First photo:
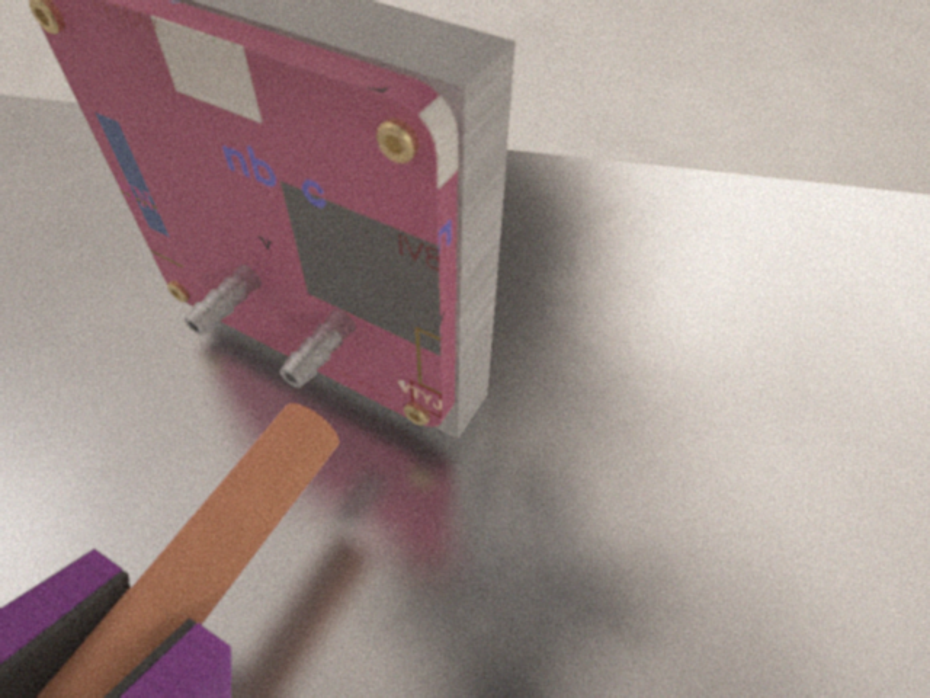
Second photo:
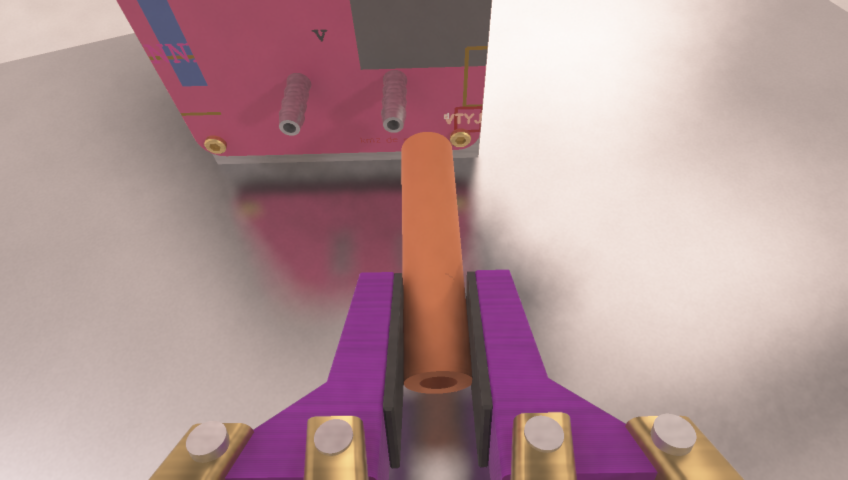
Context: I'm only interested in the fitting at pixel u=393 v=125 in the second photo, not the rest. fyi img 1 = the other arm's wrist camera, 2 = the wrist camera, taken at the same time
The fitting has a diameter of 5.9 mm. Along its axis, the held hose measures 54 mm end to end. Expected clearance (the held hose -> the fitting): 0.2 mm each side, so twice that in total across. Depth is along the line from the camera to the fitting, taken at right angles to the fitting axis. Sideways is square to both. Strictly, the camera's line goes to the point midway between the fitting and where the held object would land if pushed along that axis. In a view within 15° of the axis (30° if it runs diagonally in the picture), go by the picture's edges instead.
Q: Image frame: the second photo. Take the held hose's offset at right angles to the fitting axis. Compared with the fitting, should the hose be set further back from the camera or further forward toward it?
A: Further forward

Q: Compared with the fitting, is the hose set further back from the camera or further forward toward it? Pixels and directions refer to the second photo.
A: Further back

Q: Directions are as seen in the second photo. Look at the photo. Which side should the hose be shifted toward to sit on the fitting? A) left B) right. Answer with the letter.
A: A

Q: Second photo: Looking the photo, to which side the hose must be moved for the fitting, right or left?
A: Left
